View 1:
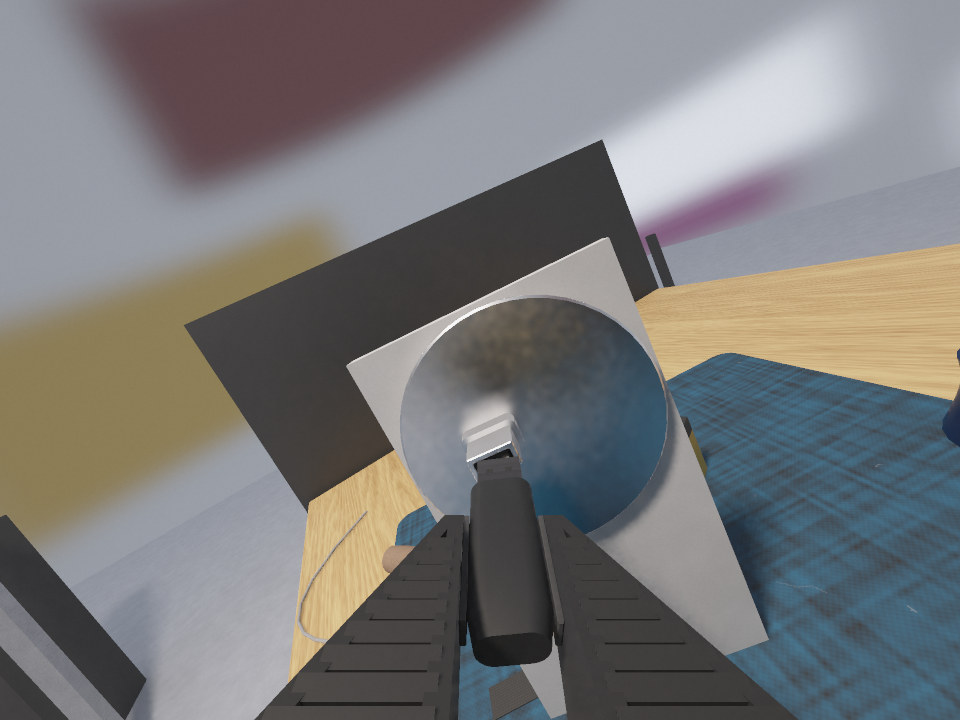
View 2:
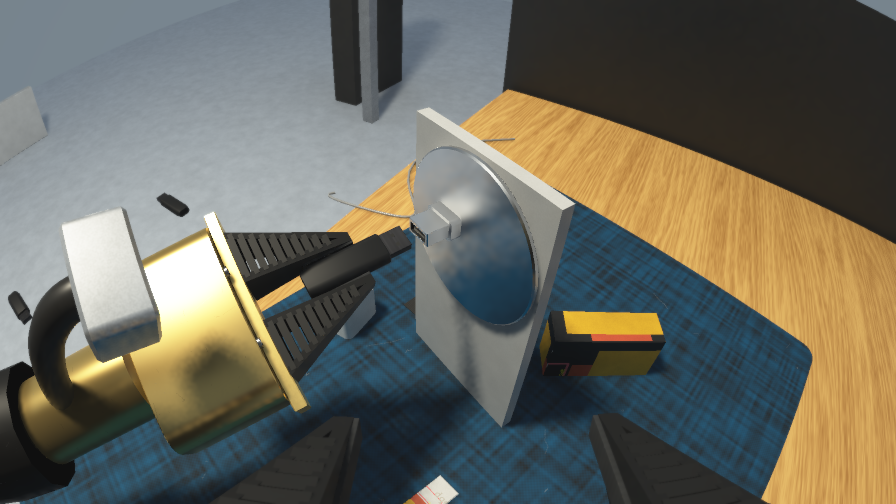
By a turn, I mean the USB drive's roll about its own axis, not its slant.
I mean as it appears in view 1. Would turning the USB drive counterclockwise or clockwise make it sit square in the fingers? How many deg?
Clockwise, 8°

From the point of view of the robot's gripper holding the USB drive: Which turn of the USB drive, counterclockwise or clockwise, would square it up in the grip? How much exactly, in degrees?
Clockwise, 8°

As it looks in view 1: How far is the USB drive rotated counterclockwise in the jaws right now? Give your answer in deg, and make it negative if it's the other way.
8

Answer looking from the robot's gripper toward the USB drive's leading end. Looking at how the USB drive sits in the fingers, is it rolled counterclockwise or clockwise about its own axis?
Counterclockwise
